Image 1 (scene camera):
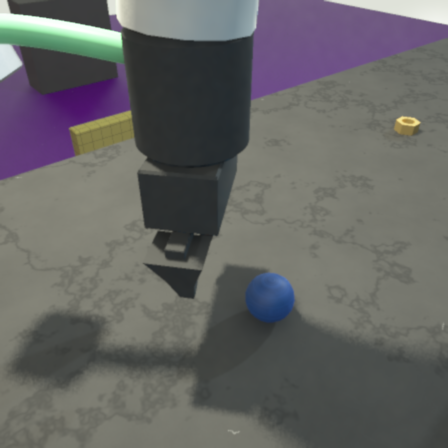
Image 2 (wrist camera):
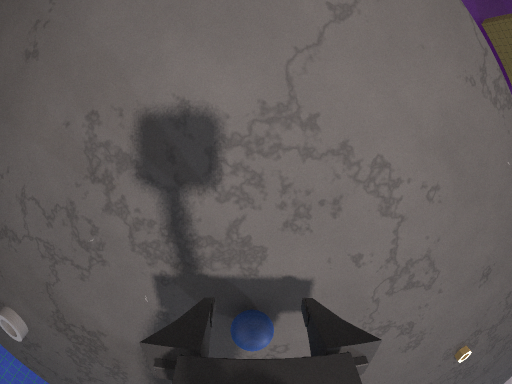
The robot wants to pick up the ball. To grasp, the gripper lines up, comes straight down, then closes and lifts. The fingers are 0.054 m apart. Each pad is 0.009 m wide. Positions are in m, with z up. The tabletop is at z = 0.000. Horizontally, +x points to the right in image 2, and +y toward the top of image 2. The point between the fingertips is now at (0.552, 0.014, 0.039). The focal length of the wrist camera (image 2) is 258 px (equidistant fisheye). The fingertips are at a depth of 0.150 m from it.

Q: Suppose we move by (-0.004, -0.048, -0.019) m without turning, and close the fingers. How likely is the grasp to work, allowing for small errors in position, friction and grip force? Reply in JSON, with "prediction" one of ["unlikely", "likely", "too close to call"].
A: {"prediction": "likely"}
